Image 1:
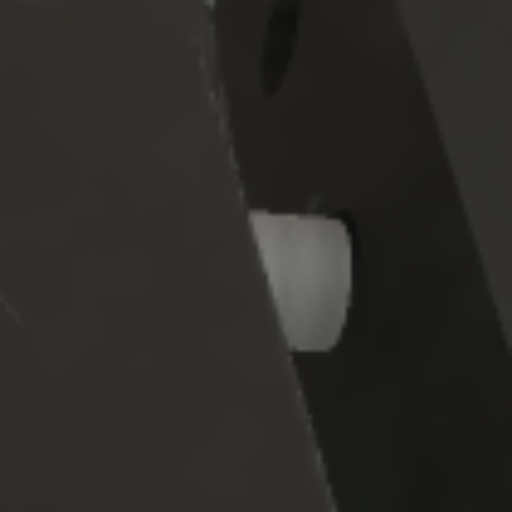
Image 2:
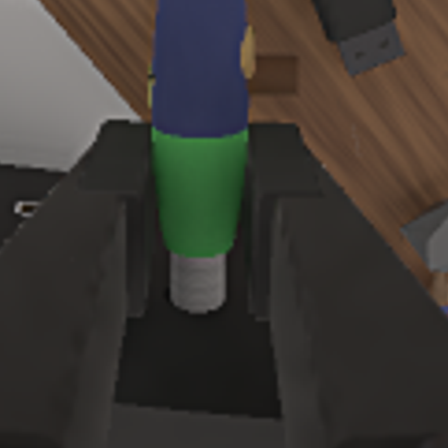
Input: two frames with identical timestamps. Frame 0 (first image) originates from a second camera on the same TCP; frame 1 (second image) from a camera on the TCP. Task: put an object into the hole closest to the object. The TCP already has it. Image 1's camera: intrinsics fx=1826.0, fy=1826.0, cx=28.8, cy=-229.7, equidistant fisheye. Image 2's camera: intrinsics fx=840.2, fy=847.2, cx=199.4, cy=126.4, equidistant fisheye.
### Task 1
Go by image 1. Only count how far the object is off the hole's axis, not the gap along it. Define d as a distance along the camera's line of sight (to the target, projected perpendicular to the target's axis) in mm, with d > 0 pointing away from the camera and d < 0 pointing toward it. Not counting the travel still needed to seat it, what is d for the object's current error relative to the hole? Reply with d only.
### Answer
-2.5
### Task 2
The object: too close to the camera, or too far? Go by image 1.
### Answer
Too close
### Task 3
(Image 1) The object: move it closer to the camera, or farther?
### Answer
Farther
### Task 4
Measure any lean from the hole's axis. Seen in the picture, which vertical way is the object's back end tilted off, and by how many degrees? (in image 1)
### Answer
Down, 5°
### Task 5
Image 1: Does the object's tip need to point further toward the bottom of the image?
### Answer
Yes
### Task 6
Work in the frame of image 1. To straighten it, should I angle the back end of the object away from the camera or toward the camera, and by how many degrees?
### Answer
Toward the camera, 4 degrees
